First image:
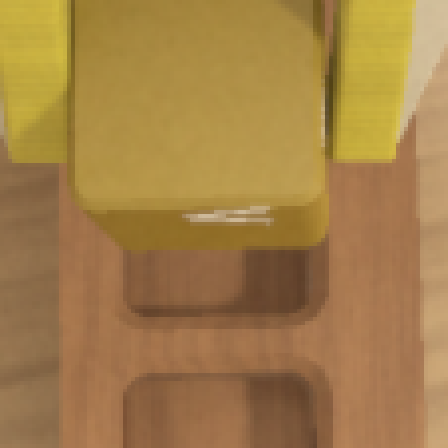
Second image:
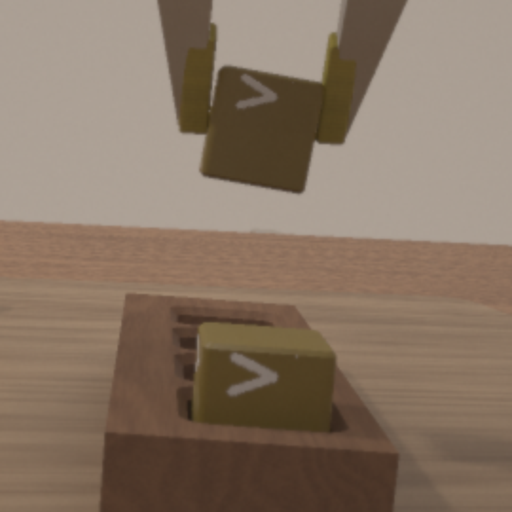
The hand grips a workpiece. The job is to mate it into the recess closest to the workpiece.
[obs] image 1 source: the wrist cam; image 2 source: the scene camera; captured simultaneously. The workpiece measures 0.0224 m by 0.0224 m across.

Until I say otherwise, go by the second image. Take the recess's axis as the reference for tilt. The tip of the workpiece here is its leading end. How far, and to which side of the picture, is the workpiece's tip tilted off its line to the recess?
6° to the left
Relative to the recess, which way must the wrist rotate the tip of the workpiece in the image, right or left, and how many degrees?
Right, 6 degrees
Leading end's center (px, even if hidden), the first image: (218, 142)
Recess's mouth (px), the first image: (215, 218)
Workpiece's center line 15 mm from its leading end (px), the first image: (203, 105)
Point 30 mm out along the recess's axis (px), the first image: (218, 159)
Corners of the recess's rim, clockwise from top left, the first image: (118, 125), (309, 121), (314, 311), (120, 315)
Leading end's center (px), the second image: (249, 184)
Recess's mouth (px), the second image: (235, 341)
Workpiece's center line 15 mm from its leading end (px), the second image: (262, 116)
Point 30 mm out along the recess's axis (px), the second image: (247, 207)
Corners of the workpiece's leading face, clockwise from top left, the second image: (201, 174), (291, 191), (300, 194), (204, 176)
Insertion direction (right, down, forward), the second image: [-0.08, 0.98, 0.16]
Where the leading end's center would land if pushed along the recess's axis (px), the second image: (235, 341)
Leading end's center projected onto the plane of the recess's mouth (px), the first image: (215, 215)
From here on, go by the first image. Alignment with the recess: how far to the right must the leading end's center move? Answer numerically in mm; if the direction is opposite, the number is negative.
0.0
